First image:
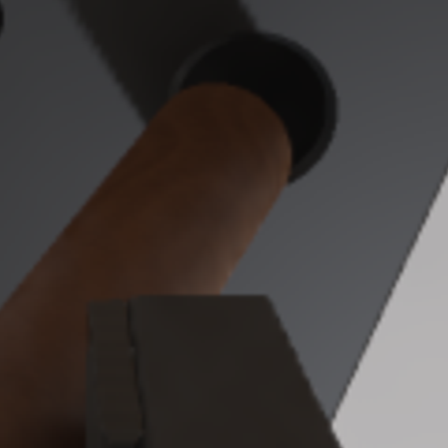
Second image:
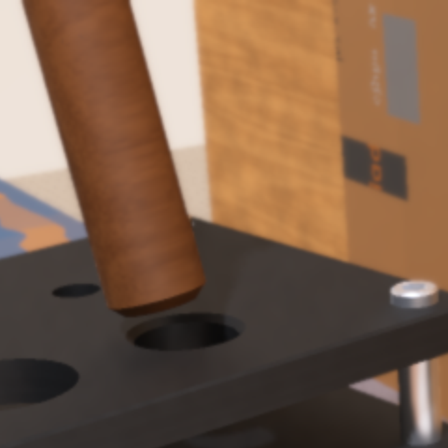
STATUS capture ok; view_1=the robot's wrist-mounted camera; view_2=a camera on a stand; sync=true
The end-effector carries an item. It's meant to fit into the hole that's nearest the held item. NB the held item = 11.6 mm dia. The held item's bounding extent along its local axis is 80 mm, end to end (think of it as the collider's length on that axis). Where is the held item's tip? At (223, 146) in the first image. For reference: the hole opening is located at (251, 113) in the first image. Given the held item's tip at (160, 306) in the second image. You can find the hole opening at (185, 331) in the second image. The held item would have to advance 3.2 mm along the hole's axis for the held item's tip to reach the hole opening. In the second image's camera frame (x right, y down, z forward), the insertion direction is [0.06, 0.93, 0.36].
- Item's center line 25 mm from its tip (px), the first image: (133, 275)
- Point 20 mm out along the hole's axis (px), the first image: (247, 214)
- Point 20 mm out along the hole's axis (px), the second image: (169, 159)
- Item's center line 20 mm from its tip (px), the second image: (112, 134)
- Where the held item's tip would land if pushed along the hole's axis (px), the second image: (162, 333)
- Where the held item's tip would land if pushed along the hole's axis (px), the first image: (224, 131)
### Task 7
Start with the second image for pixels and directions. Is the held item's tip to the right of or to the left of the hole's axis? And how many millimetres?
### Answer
3 mm left
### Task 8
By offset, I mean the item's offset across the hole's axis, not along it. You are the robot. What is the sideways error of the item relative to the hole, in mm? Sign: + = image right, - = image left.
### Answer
-3 mm
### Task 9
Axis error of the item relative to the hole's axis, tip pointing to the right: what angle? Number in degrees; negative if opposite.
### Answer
+10
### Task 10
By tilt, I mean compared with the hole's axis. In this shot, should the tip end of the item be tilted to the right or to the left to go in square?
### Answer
It should be tilted to the left.
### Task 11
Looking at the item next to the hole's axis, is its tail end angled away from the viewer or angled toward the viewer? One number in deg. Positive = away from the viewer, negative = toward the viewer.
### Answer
+9
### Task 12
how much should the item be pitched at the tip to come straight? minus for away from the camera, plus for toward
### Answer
-9°
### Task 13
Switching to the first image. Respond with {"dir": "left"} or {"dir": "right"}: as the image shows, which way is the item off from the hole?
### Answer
{"dir": "left"}
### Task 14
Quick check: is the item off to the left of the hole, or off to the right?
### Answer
It's off to the left.
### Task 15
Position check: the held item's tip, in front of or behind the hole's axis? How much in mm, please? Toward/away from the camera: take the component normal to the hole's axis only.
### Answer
2 mm behind
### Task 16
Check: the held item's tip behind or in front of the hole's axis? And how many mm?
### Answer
2 mm behind
